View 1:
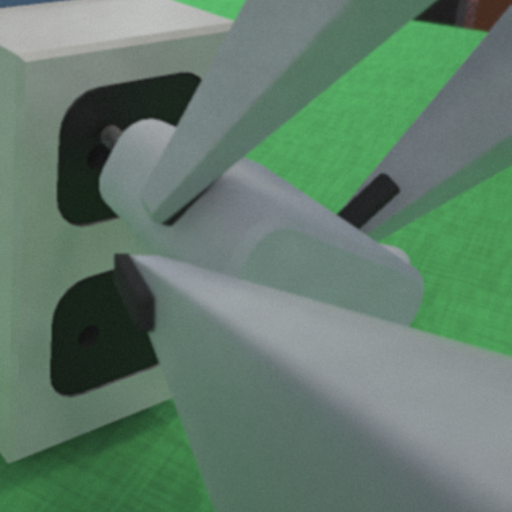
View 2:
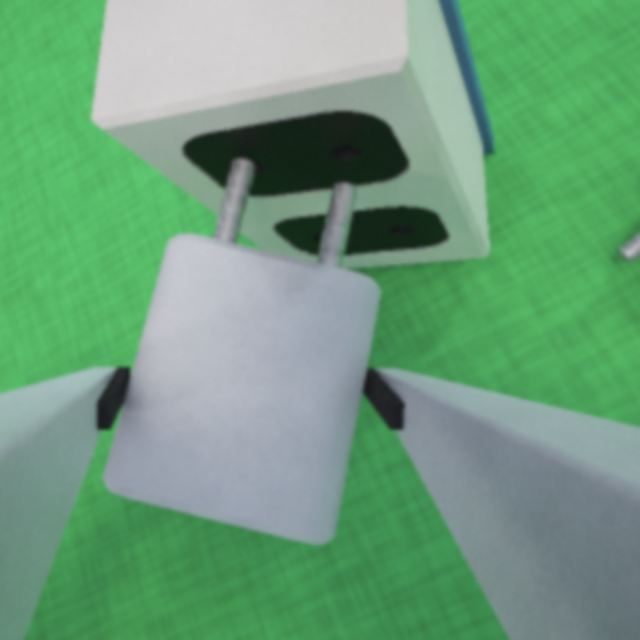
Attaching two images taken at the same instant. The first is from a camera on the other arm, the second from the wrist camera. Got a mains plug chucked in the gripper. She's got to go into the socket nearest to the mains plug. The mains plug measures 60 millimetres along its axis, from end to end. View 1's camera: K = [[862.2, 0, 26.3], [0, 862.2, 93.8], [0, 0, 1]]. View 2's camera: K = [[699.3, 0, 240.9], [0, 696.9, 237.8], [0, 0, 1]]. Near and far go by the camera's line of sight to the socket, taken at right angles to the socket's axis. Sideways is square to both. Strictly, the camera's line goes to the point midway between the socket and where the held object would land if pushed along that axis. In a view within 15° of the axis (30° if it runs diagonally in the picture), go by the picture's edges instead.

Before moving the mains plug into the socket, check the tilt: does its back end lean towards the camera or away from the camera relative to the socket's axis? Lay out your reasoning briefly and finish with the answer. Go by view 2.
If it were straight, the mains plug would be seen about 66° from end-on
It's seen about 69° from end-on
Its back end leans 69 - 66 = 3° away from the camera, so its leading end points towards the camera
=> away
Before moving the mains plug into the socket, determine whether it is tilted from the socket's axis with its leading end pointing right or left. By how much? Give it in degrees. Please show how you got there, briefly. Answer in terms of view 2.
Leading end at [295, 173]
50 mm back along its center line: [230, 449]
If it were straight, that would be at [288, 457]
The difference has a component of 58.1 px left
At about 6.14 px/mm, that's 58.1 / 6.14 = 9.5 mm
Its back end leans asin(9.5 / 50) = 11° that way, so its leading end points right
=> right, 11°
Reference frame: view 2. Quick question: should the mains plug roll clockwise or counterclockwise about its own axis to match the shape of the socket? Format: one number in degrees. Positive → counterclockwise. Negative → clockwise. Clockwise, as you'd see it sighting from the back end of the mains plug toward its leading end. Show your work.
Across its leading end, its midline runs from [233, 159] to [357, 187]
Matched to the socket, that would run from [239, 170] to [355, 176]
So it's rolled about 27° clockwise
=> 27
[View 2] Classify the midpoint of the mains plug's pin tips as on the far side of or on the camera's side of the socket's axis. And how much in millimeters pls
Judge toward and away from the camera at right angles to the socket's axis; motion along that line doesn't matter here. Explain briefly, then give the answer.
View 2: leading end at [295, 173], socket at [296, 160]
View 1: leading end at [145, 149], socket at [135, 149]
Let g be the gap along the axis, d the offset away from view 2's camera, and s the offset to the right in view 2
s ≈ -0.2 mm
In view 2 it looks 2.4 mm out along the axis: 0.9 g + 0.43 d = 2.4
In view 1 it looks -1.0 mm across the axis (down is positive): 0.97 d - 0.23 s = -1.0
Solving: g = 3.2 mm, d = -1.1 mm
=> camera's side, 1.1 mm
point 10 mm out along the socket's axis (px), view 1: [165, 166]
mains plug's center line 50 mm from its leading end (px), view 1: [287, 266]
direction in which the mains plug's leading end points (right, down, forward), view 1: [-0.32, -0.31, 0.90]
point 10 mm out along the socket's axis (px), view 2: [295, 210]
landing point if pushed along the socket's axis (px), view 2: [295, 158]
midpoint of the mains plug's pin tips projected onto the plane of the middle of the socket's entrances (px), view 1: [136, 144]
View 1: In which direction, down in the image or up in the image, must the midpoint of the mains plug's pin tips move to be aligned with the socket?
down
